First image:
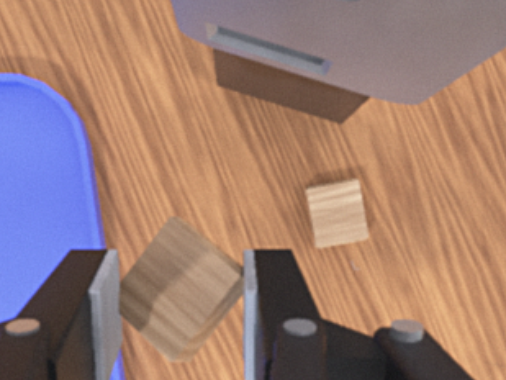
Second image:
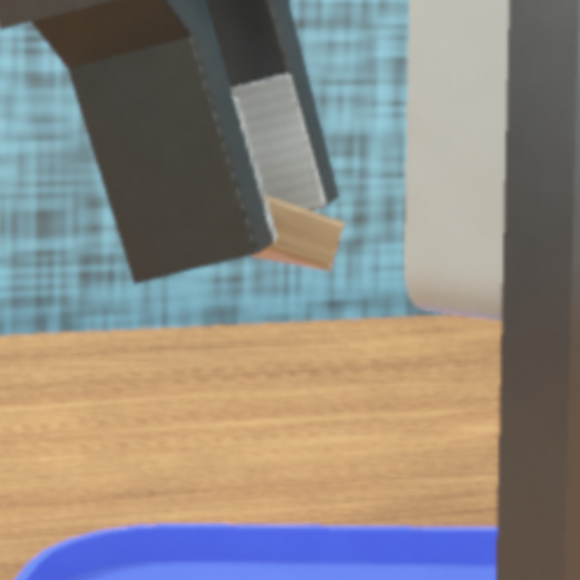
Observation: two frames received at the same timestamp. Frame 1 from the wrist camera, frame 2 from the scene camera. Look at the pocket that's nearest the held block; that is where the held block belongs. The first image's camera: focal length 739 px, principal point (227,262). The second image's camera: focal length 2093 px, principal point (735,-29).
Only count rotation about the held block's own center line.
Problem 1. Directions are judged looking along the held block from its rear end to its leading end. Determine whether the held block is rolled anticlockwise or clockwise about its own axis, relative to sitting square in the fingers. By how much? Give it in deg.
26 degrees anticlockwise

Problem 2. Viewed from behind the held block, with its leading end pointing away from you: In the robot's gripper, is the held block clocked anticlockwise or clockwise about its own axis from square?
anticlockwise

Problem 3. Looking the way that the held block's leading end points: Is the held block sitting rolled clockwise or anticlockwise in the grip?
anticlockwise

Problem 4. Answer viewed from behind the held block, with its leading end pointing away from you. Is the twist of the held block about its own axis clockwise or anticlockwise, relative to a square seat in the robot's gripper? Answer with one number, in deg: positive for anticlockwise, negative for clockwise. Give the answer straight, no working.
+26
